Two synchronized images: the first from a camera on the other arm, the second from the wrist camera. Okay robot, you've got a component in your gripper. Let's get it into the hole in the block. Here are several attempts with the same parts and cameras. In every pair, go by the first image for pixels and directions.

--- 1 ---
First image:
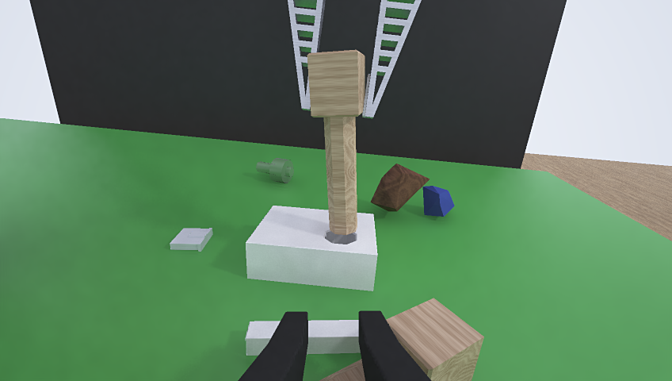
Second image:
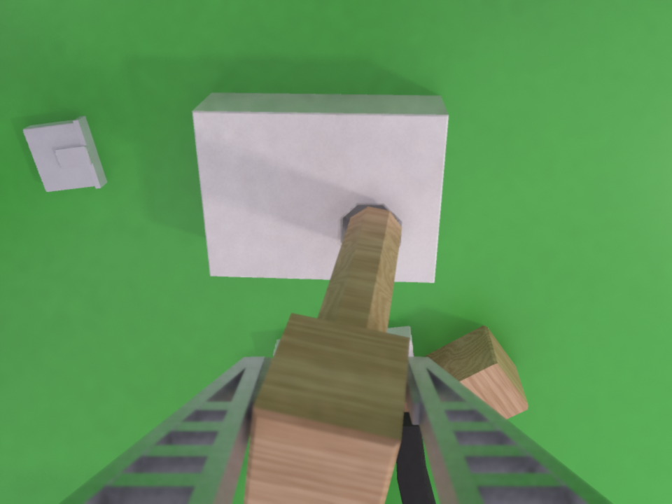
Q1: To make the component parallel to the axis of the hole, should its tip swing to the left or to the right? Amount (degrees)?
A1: left, 6°
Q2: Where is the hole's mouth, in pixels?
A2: (340, 235)

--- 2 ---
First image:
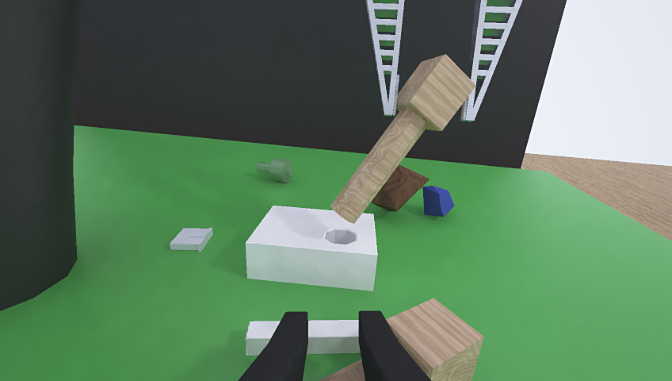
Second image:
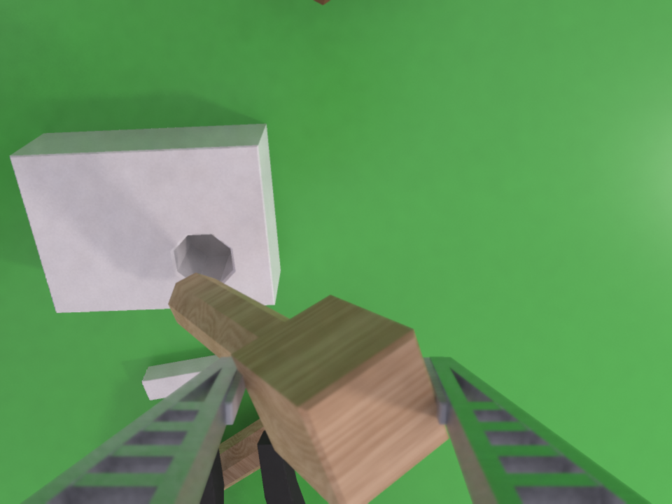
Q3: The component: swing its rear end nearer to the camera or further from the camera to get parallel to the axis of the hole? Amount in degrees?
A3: nearer, 14°
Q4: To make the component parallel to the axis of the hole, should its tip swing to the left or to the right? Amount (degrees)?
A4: right, 32°
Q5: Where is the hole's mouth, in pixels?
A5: (340, 235)
